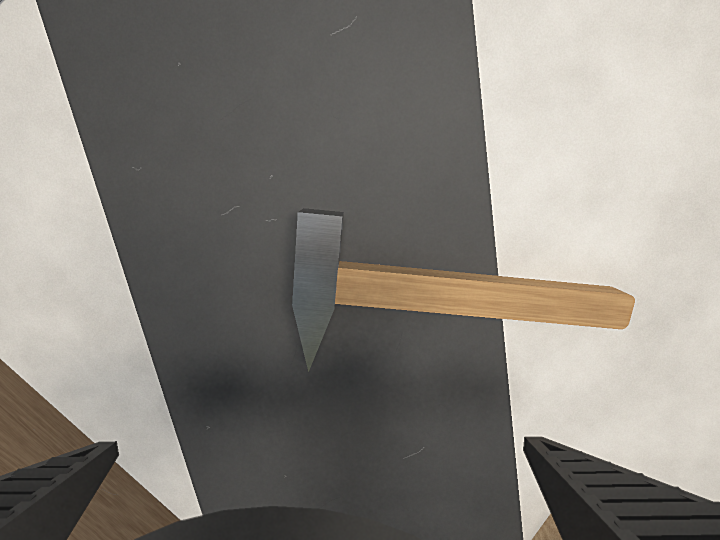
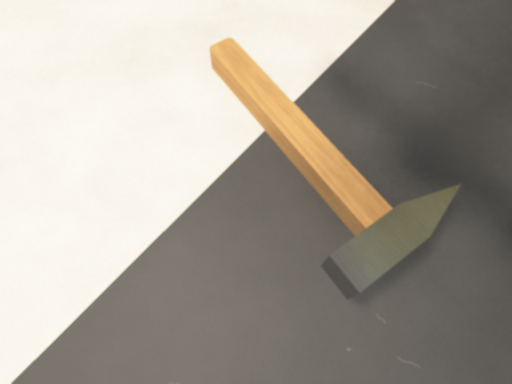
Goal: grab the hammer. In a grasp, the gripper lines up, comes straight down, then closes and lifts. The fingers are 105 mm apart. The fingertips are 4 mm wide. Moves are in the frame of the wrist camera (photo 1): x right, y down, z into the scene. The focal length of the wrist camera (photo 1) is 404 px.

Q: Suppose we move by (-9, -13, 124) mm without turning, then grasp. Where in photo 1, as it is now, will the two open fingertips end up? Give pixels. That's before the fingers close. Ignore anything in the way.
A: (232, 328) and (418, 326)

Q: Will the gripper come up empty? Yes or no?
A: No

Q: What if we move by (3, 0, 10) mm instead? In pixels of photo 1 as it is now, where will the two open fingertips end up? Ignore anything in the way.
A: (148, 432) and (518, 428)

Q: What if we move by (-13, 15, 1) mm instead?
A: (70, 503) and (470, 498)
